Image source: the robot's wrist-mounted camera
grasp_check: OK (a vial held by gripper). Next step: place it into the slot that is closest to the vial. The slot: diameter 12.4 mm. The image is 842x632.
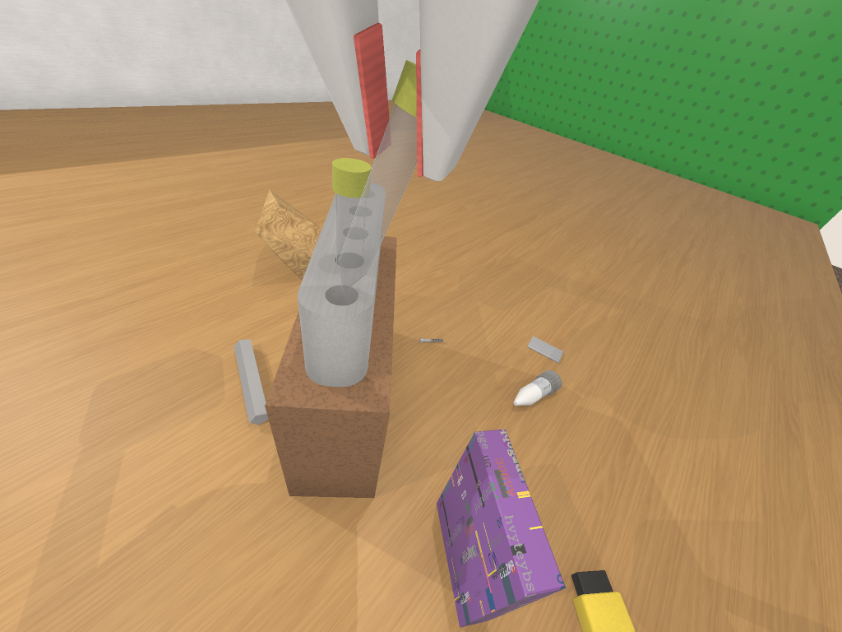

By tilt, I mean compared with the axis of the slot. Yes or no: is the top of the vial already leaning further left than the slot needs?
no
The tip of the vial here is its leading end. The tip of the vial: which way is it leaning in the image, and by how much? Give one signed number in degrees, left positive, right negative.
16°
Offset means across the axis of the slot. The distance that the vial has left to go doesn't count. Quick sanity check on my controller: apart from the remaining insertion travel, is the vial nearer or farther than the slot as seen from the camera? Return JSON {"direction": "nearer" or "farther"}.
{"direction": "farther"}
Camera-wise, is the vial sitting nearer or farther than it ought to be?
farther
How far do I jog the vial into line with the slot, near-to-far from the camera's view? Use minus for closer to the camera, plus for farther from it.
-1.3 mm
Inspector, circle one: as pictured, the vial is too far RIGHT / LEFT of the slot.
Right
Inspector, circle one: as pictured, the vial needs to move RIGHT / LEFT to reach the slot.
Left
